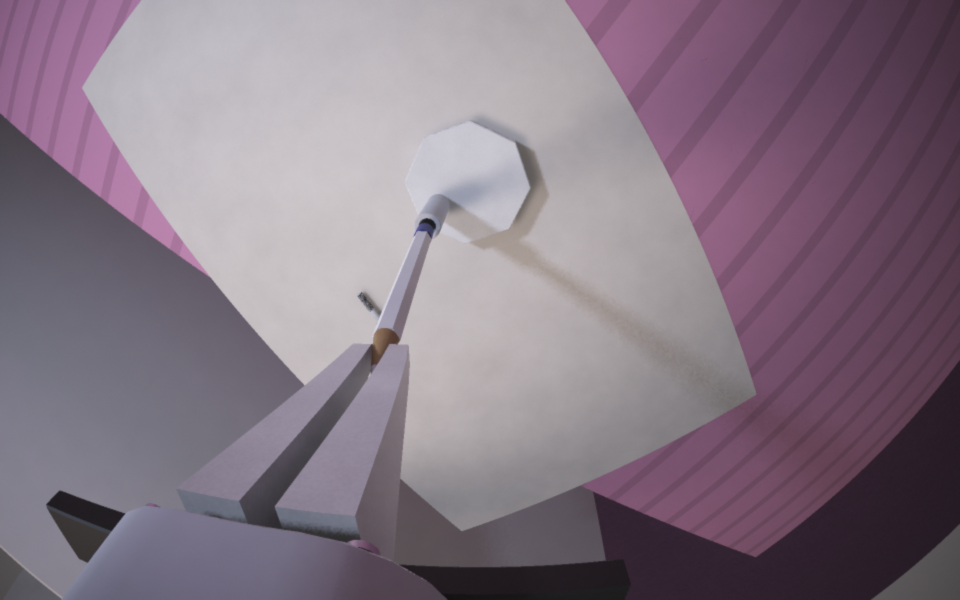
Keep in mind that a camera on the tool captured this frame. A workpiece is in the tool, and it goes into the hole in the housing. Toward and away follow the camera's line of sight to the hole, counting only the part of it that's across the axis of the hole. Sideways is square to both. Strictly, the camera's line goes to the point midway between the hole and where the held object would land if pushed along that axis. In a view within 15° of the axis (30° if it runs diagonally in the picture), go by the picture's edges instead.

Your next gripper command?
It's lined up and straight, so push it straight in.
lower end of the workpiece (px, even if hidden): [425, 231]
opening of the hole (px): [427, 226]
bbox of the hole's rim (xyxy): [418, 218, 436, 235]
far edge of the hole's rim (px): [423, 234]
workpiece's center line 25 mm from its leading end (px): [419, 244]
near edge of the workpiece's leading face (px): [428, 225]
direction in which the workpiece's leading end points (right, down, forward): [0.00, -0.44, 0.90]
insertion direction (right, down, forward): [0.04, -0.43, 0.90]
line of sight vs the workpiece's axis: 19°
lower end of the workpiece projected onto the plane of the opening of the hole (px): [427, 226]
